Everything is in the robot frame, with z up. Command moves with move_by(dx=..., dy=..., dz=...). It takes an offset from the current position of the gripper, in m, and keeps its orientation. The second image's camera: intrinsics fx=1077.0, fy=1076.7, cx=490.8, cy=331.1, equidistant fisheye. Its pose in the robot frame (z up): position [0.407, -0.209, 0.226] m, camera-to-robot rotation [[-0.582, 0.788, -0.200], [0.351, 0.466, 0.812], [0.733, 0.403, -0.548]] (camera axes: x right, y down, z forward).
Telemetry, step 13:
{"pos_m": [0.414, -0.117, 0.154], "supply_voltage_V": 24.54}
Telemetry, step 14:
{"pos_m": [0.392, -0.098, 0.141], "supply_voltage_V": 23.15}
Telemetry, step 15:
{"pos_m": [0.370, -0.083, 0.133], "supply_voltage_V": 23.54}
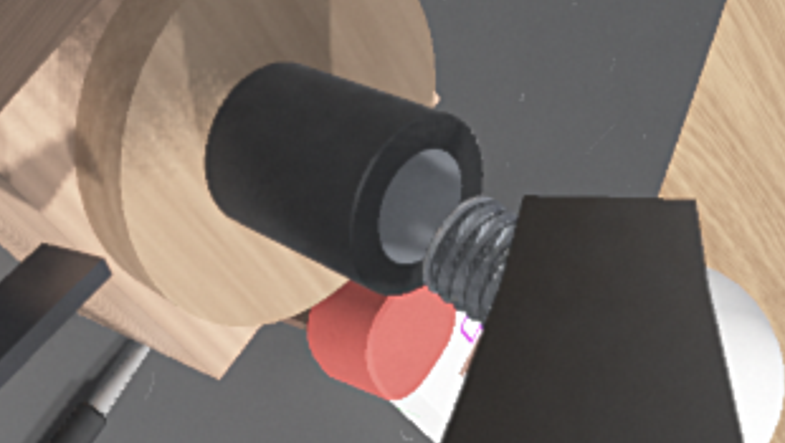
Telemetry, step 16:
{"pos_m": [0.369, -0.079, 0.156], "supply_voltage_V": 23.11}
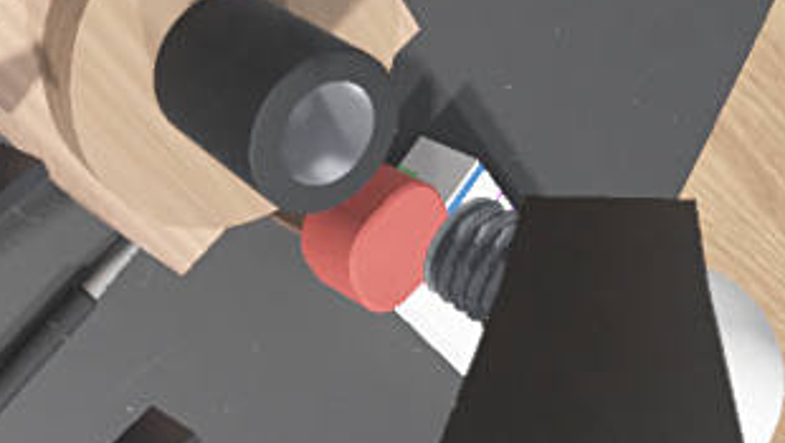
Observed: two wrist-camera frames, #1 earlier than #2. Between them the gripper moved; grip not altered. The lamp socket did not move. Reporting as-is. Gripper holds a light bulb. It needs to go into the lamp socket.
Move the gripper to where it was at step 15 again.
move_by(dx=0.001, dy=-0.004, dz=-0.023)
